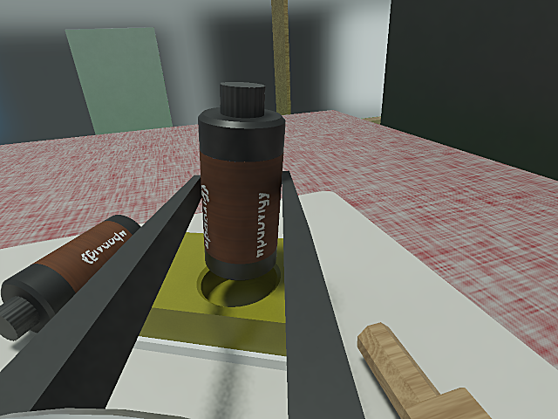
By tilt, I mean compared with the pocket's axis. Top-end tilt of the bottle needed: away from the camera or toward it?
The top end needs tilting 2° away from the camera.

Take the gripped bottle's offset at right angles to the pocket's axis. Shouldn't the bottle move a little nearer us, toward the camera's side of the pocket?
Yes

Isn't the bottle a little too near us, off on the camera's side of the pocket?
No

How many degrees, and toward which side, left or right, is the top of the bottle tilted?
6 degrees, right

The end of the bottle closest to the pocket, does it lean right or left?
It leans left.

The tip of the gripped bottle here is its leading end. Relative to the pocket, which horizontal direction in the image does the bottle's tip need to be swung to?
Right

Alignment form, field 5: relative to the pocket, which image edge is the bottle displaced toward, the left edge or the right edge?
Right edge

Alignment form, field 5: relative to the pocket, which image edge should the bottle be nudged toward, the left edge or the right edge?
Left edge

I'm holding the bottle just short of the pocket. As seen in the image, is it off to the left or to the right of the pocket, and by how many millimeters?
To the right, 2.2 mm
